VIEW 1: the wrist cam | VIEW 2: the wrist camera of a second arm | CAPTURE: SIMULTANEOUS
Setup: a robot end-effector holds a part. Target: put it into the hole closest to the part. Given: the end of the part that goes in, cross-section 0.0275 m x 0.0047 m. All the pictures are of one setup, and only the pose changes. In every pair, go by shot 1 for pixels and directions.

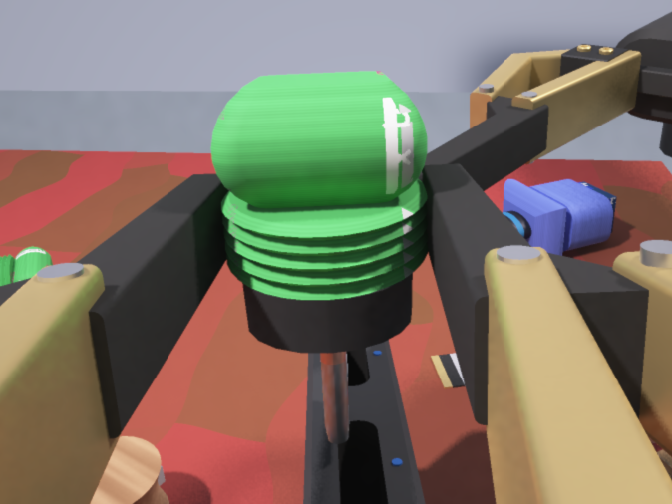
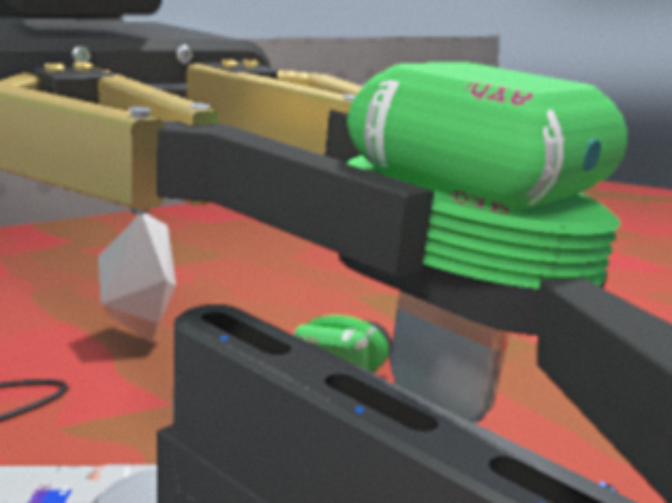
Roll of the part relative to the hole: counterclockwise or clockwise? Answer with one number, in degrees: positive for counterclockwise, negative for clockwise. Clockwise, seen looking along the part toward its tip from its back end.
-1
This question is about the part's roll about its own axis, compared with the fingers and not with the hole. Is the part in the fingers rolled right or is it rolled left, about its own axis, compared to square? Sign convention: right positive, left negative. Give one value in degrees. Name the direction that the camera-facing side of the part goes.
+3
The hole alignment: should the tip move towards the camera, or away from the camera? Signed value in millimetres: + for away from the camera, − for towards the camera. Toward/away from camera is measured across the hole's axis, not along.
-12
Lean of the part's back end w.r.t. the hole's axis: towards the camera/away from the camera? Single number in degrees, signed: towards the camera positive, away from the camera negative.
0
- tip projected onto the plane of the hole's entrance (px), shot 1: (339, 430)
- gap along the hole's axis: 5 mm

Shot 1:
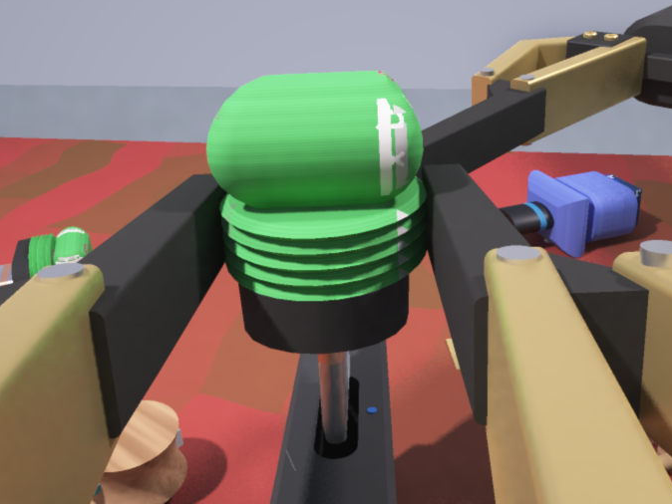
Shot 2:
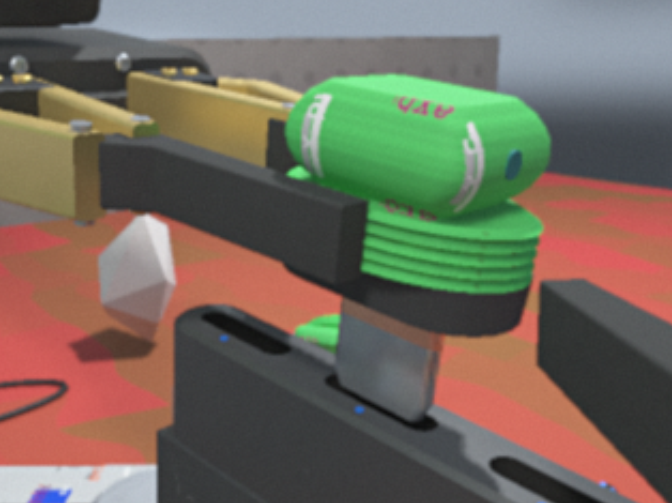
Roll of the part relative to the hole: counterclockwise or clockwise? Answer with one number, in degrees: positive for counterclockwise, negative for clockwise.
0
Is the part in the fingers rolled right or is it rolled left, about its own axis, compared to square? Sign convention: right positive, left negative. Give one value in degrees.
0
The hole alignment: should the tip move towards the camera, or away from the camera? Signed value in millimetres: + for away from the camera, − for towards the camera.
0
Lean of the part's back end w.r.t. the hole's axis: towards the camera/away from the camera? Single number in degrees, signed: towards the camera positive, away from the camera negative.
0
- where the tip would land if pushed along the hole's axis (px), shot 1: (338, 412)
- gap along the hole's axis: 0 mm

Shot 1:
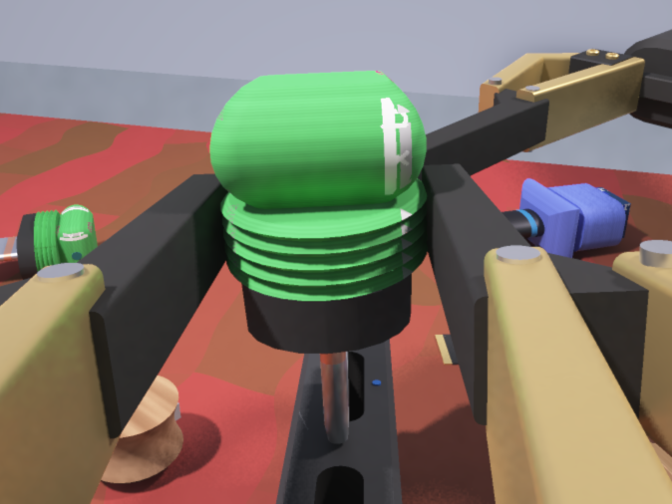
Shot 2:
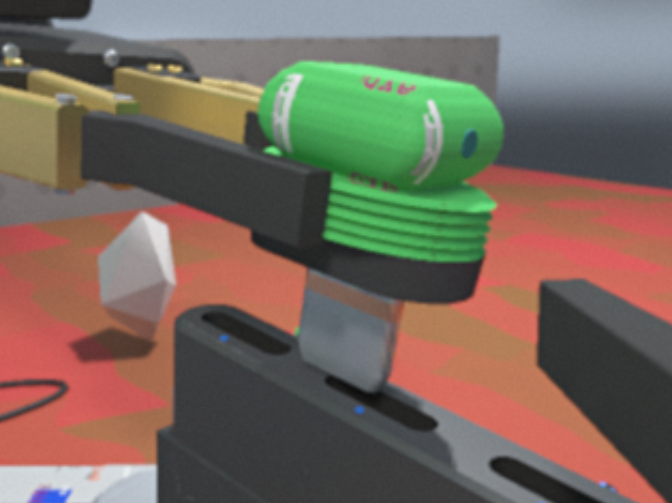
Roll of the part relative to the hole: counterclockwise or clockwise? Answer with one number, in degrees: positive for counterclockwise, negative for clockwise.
+2
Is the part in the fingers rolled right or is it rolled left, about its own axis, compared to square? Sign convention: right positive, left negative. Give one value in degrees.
+2
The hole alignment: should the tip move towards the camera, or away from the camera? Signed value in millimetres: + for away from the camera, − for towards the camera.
+13
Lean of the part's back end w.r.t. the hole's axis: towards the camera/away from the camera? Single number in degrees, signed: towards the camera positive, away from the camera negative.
0
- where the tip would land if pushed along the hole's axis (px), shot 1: (338, 415)
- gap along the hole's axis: 1 mm

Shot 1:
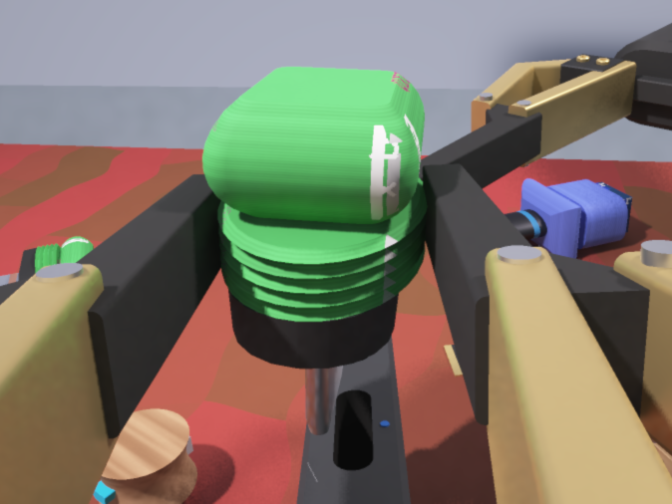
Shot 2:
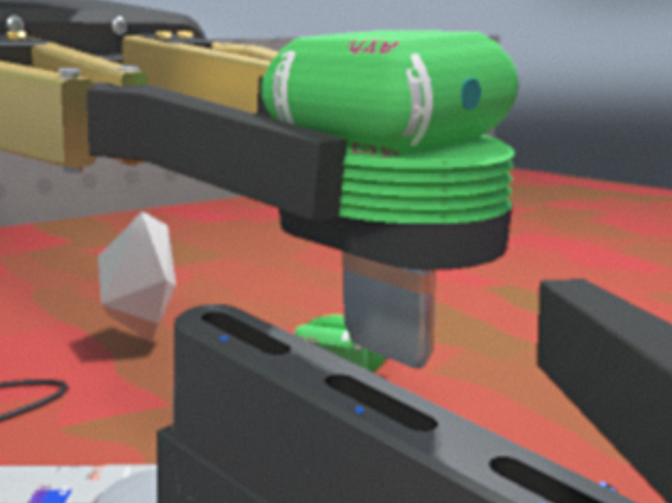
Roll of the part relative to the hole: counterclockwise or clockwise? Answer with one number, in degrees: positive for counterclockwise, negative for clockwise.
-7
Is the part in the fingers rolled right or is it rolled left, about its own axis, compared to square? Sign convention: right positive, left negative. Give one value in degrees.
-6
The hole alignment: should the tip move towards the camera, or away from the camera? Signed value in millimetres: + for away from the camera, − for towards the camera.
+3
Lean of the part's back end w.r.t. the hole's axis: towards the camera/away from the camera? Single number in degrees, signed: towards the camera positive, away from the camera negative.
+7
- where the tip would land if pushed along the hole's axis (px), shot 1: (329, 436)
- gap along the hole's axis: 9 mm

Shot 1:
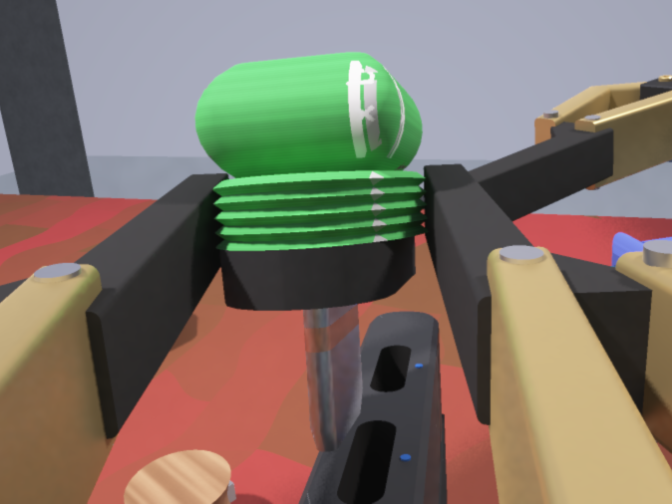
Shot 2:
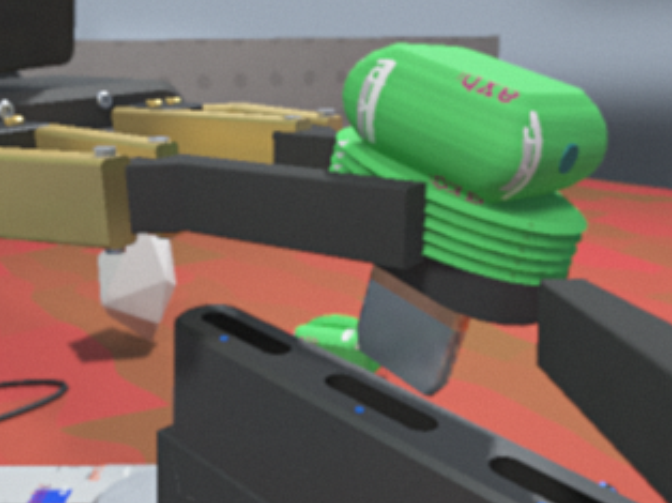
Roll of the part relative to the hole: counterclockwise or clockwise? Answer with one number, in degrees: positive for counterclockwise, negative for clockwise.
-3
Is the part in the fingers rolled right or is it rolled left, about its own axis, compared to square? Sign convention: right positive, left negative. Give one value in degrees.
-11
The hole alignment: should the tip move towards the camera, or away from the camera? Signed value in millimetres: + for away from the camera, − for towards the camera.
-1
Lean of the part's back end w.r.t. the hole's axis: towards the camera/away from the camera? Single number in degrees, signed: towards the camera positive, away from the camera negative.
-8
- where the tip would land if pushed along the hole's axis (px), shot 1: (341, 458)
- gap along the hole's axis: 6 mm
